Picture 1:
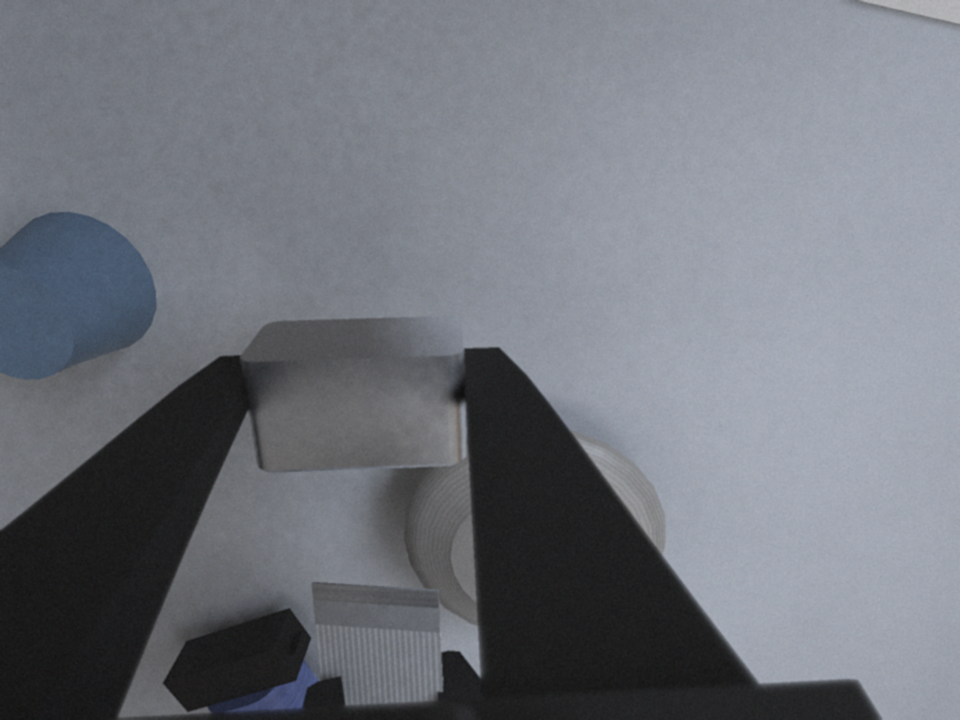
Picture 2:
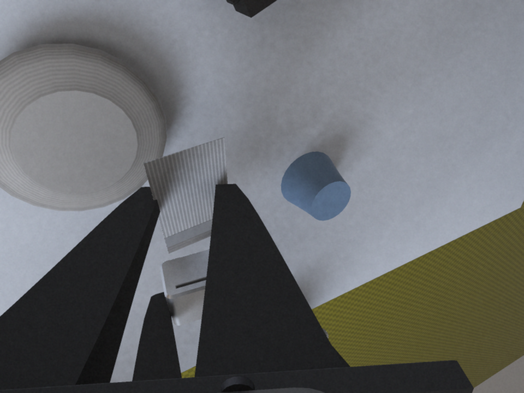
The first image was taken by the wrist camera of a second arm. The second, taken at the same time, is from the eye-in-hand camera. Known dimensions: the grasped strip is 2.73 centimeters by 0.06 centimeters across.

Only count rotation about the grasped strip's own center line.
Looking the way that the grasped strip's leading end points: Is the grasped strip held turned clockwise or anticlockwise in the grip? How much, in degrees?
Anticlockwise, 25.6 degrees

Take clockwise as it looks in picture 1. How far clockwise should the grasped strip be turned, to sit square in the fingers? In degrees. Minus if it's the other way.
-25.6

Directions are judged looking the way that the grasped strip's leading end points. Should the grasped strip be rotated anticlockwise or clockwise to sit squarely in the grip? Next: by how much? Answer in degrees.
Clockwise, 25.6 degrees

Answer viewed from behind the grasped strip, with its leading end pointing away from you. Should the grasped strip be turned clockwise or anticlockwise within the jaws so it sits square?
Clockwise
